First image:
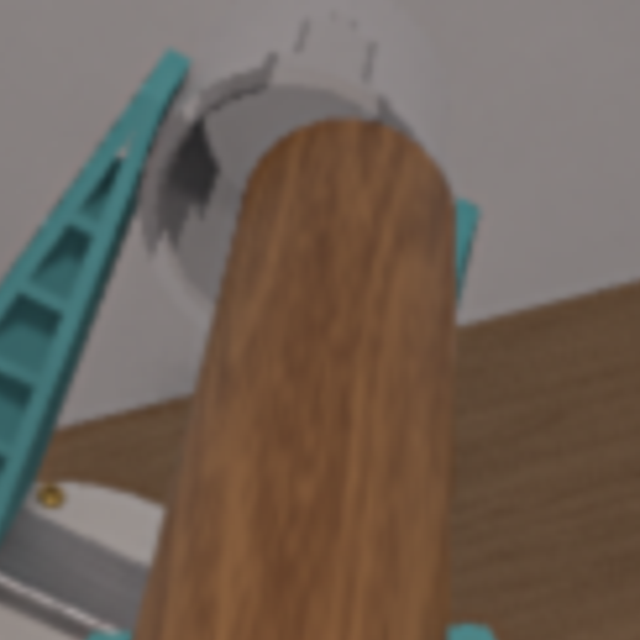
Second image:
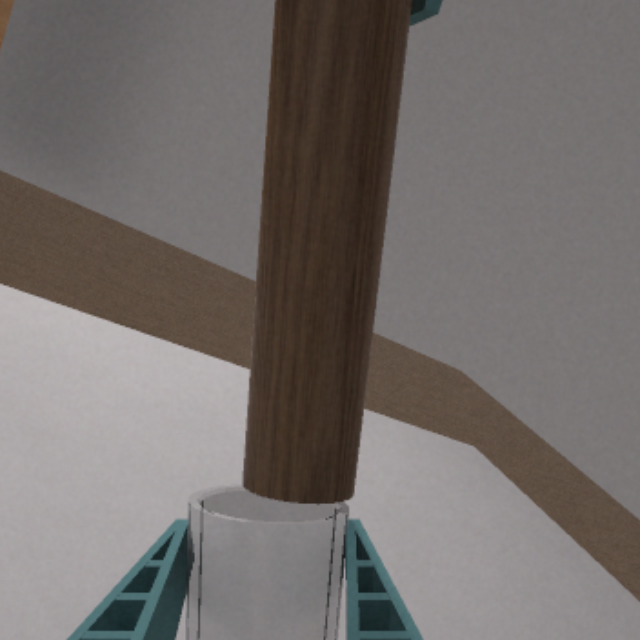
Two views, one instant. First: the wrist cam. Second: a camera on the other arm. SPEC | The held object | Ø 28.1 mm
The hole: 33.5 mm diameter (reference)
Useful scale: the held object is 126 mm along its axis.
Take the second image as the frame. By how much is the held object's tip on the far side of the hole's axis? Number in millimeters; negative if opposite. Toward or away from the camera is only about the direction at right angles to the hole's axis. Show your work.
The second image: tip at (298, 488), hole at (269, 502)
The first image: tip at (348, 224), hole at (291, 218)
Let g be the gap along the axis, d the offset away from the second image's camera, and s the offset to the right in the second image
s ≈ 6.9 mm
In the second image it looks 4.1 mm out along the axis: 0.97 g + 0.24 d = 4.1
In the first image it looks -1.3 mm out along the axis: 0.34 g - 0.93 d + 0.11 s = -1.3
Solving: g = 3.4 mm, d = 3.4 mm
Final answer: 3.4

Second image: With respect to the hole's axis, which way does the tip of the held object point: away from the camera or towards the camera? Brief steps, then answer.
If it were straight, the held object would be seen about 77° from end-on
It's seen about 76° from end-on
Its tail end leans 77 - 76 = 1° towards the camera, so its tip points away from the camera
Final answer: Away

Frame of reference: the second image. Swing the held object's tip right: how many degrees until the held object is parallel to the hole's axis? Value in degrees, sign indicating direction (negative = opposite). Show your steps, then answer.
Tip at (298, 488)
50 mm back along its center line: (318, 277)
If it were straight, that would be at (312, 277)
The difference has a component of 5.3 px right
At about 4.35 px/mm, that's 5.3 / 4.35 = 1.2 mm
Its tail end leans asin(1.2 / 50) = 1° that way, so its tip points left
Final answer: 1
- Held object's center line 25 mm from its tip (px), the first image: (338, 301)
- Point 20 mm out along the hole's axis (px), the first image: (277, 273)
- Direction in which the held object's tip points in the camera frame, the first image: [-0.01, -0.55, 0.83]
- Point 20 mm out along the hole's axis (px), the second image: (274, 421)
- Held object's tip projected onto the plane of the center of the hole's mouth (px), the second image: (297, 501)
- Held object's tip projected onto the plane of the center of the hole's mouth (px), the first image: (350, 215)

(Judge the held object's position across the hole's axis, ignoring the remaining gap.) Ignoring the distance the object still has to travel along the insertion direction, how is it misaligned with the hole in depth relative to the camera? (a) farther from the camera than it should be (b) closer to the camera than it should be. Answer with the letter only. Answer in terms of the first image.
b

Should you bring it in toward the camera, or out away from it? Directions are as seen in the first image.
Out away from it
